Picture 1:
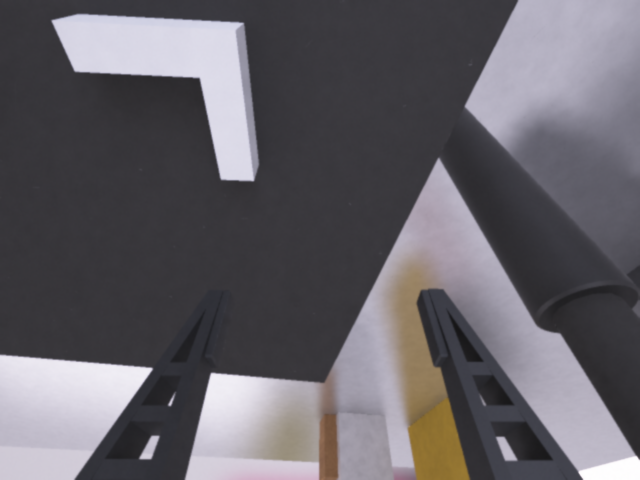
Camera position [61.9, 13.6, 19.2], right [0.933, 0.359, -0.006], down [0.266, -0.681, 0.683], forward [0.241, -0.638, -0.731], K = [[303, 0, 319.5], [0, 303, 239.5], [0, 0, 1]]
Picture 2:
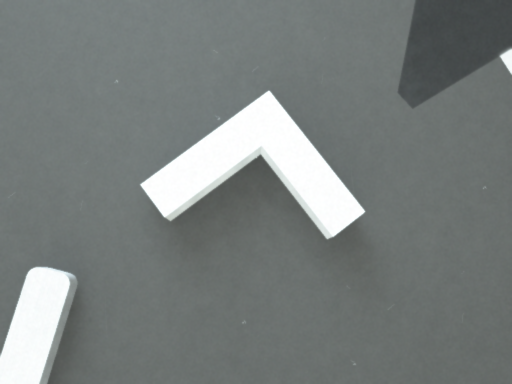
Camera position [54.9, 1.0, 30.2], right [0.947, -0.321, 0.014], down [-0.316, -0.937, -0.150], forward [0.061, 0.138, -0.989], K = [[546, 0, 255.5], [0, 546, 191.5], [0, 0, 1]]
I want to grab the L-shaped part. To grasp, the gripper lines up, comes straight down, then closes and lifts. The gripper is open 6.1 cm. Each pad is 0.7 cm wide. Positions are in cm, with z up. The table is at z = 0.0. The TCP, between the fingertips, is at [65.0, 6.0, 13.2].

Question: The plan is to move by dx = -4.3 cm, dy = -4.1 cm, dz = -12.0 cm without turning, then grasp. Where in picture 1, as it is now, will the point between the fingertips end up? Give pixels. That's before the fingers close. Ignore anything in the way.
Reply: [241, 170]

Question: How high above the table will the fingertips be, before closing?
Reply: 1.1 cm

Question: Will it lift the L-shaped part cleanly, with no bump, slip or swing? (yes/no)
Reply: yes
